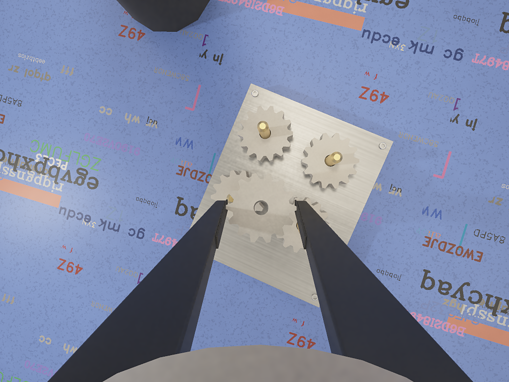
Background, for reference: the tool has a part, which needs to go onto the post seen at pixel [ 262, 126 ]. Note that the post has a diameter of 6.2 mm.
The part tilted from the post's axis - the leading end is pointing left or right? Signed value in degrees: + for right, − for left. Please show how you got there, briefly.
Leading end at (261, 208)
10 mm back along its center line: (261, 208)
If it were straight, that would be at (259, 209)
The difference has a component of 1.3 px right
At about 1.97 px/mm, that's 1.3 / 1.97 = 0.7 mm
Its tail end leans asin(0.7 / 10) = 4° that way, so its leading end points left
So: -4
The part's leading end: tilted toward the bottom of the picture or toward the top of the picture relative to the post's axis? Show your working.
Leading end at (261, 208)
10 mm back along its center line: (261, 208)
If it were straight, that would be at (259, 209)
The difference has a component of 1.8 px toward the top of the picture
At about 1.98 px/mm, that's 1.8 / 1.98 = 0.9 mm
Its tail end leans asin(0.9 / 10) = 5° that way, so its leading end points toward the bottom of the picture
So: down
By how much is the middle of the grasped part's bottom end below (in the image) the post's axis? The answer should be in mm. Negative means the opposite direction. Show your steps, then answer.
Leading end at (261, 208), post at (262, 126)
Gap along the axis ≈ 3.4 mm
Pushed straight on, it lands at (261, 208)
Its miss has a component of 82.1 px toward the bottom of the picture
Scale that way ≈ 1.84 px/mm
Offset = 82.1 / 1.84 = 44.6 mm
So: +44.6
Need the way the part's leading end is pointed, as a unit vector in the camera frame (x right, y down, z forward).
[0.02, 0.08, 1.00]
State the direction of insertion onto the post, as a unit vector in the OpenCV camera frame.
[0.09, -0.02, 1.00]
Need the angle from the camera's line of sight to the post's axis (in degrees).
11
